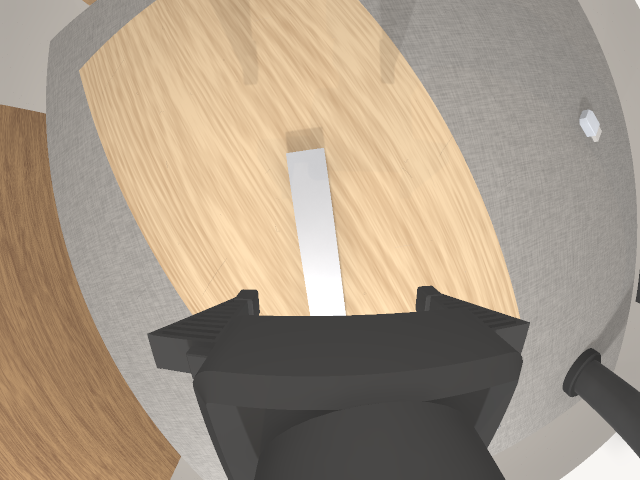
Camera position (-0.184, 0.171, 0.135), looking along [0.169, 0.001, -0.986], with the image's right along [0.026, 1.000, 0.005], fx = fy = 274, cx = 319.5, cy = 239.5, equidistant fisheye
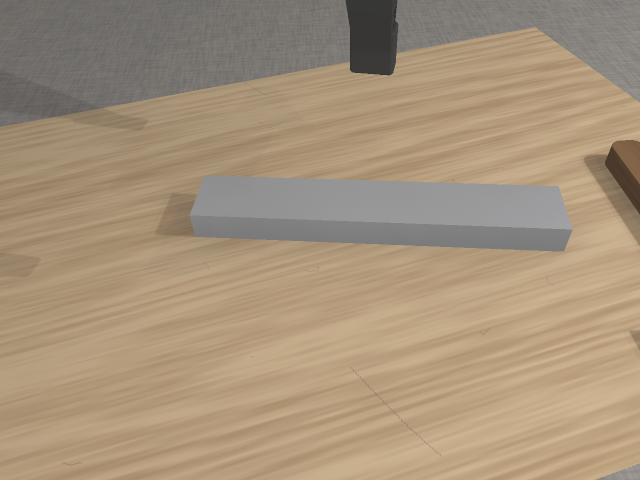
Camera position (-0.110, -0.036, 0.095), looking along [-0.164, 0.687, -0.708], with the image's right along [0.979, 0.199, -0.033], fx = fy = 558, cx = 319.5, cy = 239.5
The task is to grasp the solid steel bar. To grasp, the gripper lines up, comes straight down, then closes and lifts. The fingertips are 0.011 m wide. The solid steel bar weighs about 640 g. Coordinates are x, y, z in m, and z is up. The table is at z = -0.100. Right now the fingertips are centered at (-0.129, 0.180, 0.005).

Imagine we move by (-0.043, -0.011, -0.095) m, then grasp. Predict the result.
It swings in the fingers, since they grip too far from its center of mass.

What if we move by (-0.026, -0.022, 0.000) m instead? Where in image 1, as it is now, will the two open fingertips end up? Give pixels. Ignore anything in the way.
(214, 254) and (378, 253)

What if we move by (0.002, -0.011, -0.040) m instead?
(256, 282) and (381, 281)
